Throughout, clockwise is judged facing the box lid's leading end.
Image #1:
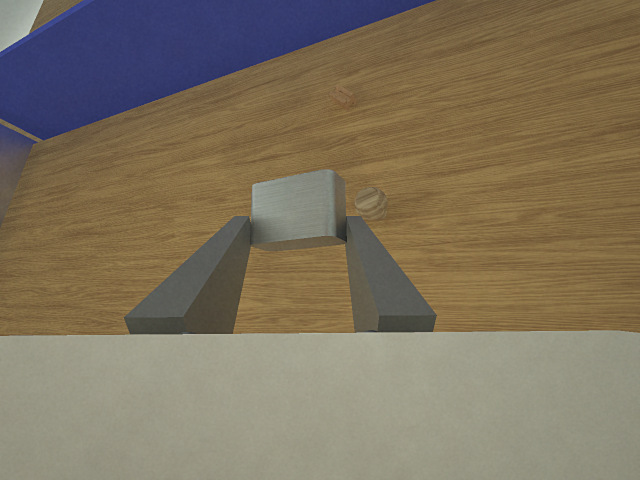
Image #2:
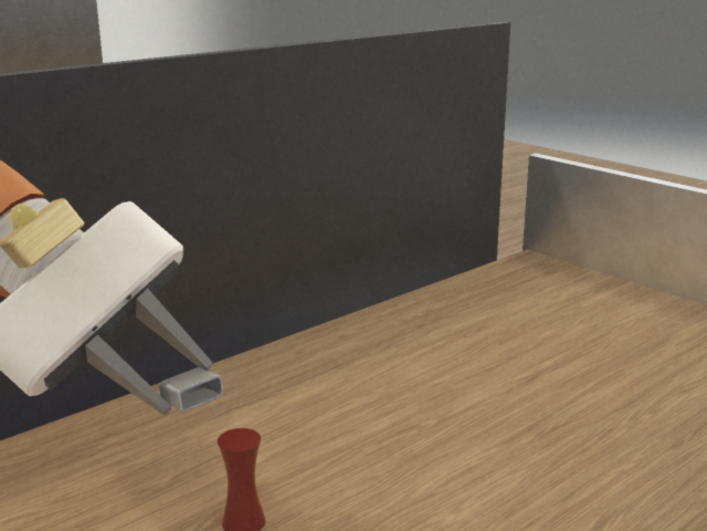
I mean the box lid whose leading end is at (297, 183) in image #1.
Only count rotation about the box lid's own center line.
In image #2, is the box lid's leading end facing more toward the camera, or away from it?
Toward
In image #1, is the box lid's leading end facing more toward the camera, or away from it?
Away
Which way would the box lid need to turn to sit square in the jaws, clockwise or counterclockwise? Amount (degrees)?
26° counterclockwise
